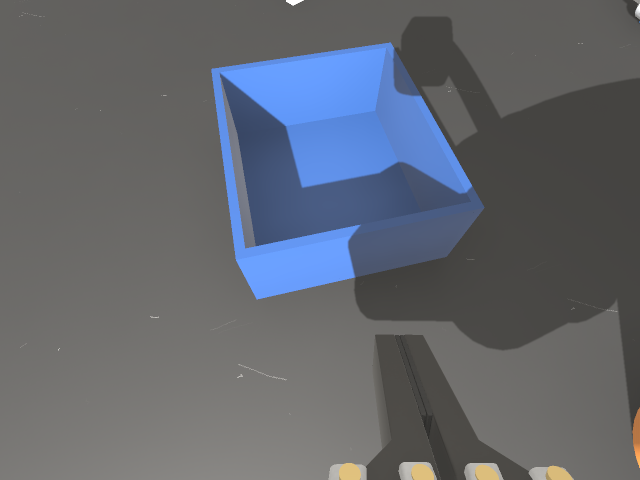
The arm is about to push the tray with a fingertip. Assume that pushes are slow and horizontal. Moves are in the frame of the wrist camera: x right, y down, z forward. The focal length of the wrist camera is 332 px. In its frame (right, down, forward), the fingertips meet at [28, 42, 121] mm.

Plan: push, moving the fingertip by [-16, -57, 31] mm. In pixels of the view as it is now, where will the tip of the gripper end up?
[347, 207]

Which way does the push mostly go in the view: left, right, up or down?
up

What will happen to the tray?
It slides along with almost no turn.

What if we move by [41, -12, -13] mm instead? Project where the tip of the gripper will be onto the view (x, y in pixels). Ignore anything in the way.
[531, 329]

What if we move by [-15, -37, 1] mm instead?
[356, 252]

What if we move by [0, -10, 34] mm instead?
[380, 307]

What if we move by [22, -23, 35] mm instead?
[426, 279]

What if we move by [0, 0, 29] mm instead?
[382, 332]

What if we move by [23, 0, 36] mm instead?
[427, 327]
